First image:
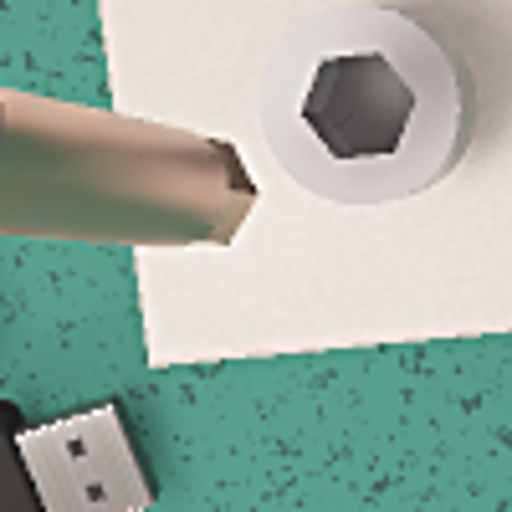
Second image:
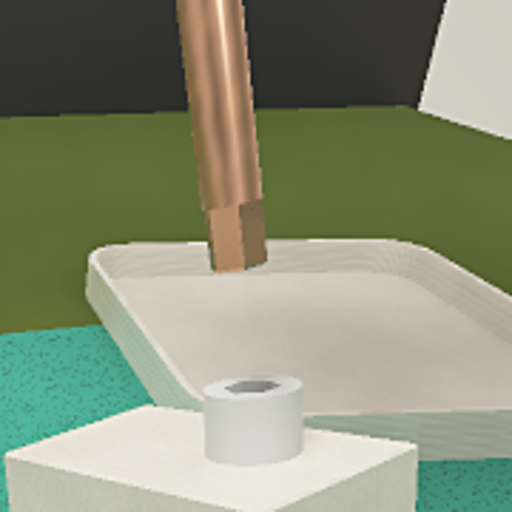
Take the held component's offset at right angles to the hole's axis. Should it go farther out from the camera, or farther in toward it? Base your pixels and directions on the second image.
Farther out from the camera, 10.7 mm.
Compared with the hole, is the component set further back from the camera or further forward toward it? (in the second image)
Further forward
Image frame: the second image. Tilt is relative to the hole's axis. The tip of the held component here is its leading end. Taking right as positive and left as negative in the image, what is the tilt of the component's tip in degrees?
5°
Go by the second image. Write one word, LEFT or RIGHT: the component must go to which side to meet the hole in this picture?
RIGHT
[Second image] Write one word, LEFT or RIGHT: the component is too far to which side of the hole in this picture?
LEFT
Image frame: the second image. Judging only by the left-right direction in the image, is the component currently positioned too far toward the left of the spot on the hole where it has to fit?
Yes
